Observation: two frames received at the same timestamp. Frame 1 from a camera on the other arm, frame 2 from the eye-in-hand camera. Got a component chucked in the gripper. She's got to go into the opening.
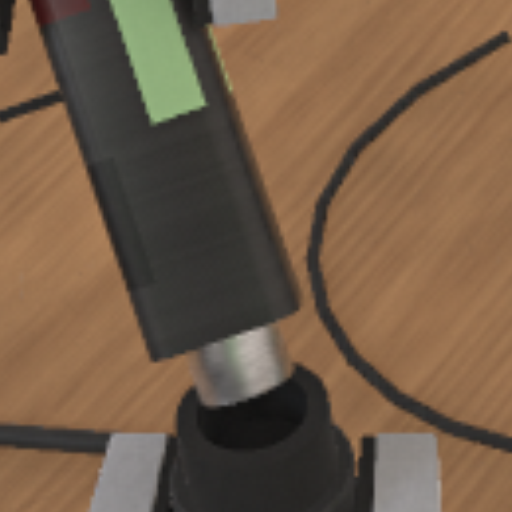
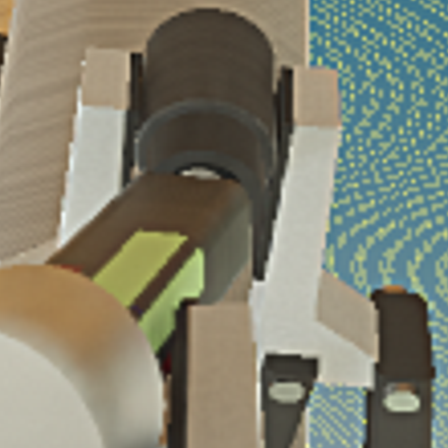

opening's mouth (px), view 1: [252, 409]
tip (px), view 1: [248, 386]
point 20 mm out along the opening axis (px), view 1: [220, 215]
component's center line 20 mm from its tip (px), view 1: [172, 163]
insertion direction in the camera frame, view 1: [0.11, 0.91, 0.40]
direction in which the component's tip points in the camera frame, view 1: [0.33, 0.94, -0.05]
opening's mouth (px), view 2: [203, 196]
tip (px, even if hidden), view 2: [202, 206]
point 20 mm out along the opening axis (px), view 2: [197, 340]
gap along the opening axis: 2.1 mm
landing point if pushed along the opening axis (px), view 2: [202, 193]
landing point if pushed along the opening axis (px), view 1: [251, 405]

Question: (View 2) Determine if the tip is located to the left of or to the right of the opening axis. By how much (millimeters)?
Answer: 0.1 mm left

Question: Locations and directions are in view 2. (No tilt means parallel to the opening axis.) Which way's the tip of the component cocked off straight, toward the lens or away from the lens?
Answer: Away

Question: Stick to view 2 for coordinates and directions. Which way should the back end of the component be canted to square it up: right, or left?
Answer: It should be canted right.
